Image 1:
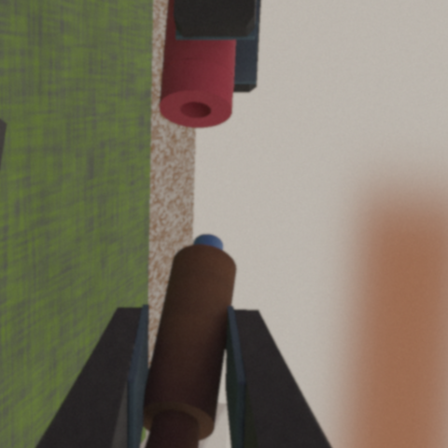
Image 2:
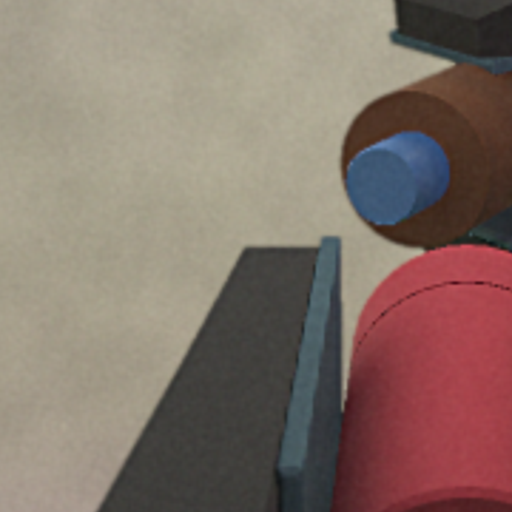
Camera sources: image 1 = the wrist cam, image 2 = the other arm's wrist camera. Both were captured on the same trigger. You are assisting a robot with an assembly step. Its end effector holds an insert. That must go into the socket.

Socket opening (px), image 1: (195, 110)
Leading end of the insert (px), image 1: (208, 243)
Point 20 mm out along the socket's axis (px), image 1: (189, 211)
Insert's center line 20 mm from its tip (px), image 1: (192, 334)
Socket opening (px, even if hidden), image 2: (467, 355)
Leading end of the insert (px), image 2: (381, 186)
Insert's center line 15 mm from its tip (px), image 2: (466, 143)
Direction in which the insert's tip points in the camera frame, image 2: [-0.38, 0.15, -0.91]
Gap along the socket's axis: 23.7 mm
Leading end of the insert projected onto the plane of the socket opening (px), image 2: (367, 303)
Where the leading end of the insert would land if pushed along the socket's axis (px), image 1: (214, 126)

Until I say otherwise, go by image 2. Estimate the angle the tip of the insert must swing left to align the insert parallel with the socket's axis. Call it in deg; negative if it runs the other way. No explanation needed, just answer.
-22

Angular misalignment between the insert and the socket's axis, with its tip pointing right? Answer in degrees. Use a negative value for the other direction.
-22

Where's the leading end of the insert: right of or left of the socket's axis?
Left

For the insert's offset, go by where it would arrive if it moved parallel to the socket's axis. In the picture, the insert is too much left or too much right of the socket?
Too much left

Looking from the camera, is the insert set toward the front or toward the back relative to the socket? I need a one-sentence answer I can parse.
It is set toward the front.

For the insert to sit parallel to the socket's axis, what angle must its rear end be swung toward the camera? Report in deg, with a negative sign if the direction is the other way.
2

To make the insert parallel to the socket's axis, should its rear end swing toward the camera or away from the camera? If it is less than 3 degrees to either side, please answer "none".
none
